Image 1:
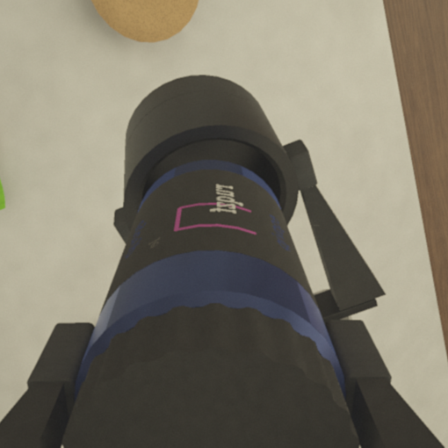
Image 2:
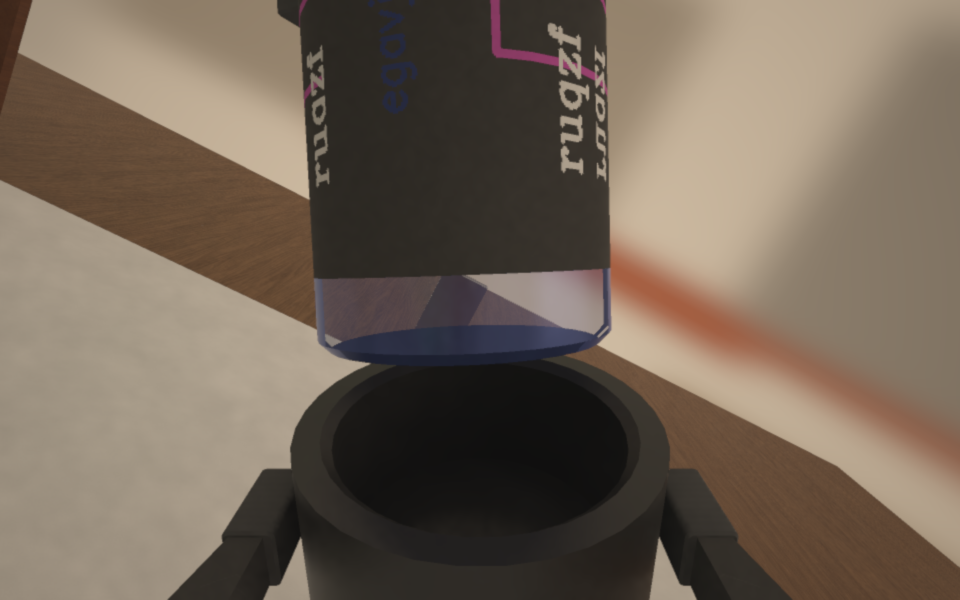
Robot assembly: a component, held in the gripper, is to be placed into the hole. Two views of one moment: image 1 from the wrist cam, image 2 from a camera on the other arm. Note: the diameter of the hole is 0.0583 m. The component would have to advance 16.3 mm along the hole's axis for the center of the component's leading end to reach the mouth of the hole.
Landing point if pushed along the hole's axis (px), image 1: x=204, y=202
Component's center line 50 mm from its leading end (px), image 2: x=456, y=78
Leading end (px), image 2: x=465, y=340
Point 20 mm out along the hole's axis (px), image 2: x=480, y=327
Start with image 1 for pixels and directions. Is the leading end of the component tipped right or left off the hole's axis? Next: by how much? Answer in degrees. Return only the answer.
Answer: Right, 5°
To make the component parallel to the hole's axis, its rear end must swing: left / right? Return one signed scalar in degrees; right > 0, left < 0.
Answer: 5
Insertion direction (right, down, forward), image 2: [0.00, 0.94, 0.34]
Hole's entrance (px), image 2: x=480, y=419
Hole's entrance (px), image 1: x=213, y=204
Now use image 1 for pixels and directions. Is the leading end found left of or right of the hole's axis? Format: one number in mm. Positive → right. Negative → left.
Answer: -3.2
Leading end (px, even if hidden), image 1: x=210, y=227
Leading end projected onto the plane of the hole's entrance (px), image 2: x=466, y=412
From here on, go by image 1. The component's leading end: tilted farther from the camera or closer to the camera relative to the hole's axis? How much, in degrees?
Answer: Farther, 16°
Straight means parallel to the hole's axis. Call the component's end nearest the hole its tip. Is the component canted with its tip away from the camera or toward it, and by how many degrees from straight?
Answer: Tip away from the camera, 16°
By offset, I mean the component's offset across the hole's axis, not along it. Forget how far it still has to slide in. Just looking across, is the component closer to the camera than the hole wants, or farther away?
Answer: closer
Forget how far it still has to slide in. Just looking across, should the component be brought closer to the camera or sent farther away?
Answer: farther away
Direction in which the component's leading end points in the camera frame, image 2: [0.03, 1.00, 0.07]
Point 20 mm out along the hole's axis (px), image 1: x=220, y=235
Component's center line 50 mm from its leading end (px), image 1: x=210, y=303
